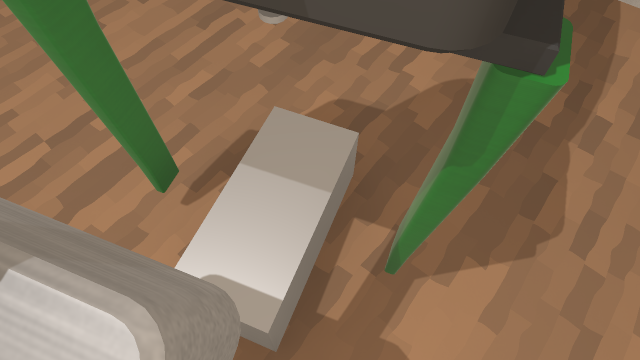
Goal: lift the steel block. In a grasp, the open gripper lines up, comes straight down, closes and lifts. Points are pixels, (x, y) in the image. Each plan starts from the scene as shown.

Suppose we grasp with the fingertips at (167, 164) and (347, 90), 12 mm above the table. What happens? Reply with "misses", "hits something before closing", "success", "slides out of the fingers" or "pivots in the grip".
misses

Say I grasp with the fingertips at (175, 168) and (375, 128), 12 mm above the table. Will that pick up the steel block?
No.

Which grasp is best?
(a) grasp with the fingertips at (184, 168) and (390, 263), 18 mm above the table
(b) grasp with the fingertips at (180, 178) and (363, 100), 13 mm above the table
(a)

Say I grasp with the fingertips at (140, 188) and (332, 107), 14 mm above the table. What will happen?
It slips out as the fingers close.

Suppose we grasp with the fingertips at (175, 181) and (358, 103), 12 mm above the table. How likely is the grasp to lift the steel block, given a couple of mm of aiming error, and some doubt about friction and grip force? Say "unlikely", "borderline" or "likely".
unlikely

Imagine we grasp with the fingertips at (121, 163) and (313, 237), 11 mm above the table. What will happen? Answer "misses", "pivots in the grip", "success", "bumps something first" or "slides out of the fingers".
bumps something first

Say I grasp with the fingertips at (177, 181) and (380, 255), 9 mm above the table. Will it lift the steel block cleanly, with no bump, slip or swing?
Yes

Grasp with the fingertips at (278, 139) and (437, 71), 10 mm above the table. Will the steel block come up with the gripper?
No
